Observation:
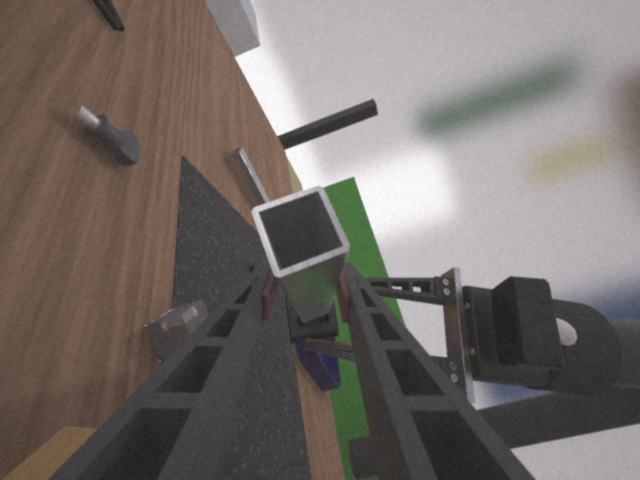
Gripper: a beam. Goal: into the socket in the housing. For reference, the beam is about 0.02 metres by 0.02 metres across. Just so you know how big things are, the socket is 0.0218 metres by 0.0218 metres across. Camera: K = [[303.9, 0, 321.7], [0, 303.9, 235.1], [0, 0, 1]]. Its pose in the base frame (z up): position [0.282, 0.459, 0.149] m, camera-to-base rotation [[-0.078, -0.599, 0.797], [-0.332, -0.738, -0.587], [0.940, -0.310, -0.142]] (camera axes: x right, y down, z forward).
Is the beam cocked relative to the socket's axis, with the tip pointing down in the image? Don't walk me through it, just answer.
No

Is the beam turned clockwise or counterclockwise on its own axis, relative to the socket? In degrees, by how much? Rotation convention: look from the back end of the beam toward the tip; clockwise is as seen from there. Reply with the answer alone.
Counterclockwise, 13°

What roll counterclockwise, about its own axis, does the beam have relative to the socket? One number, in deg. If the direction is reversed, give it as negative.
13

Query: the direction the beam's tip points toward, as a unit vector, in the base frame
[0.54, -0.80, -0.25]

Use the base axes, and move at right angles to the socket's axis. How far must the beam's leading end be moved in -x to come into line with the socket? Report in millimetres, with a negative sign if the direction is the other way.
1.6

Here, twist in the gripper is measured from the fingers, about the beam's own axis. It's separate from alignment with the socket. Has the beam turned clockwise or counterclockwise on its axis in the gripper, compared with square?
Counterclockwise

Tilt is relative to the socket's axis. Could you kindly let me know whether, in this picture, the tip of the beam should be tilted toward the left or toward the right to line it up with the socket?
The tip should be tilted toward the left.

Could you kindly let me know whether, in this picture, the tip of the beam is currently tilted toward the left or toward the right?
The tip is tilted toward the right.

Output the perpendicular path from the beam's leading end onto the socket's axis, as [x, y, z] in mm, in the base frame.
[-1.6, -0.9, -0.1]

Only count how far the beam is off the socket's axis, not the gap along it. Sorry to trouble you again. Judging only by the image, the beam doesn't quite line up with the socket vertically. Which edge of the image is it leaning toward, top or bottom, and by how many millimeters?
Top, 1.8 mm

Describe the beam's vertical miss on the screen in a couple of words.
Too far up
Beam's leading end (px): (311, 303)
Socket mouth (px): (311, 308)
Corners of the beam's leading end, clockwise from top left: (292, 295), (319, 284), (330, 312), (302, 323)
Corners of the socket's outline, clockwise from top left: (294, 295), (324, 291), (329, 322), (298, 327)
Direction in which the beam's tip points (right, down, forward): [-0.01, 0.35, 0.94]
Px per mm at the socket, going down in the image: 1.4
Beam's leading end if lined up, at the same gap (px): (311, 306)
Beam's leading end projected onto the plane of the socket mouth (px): (311, 306)
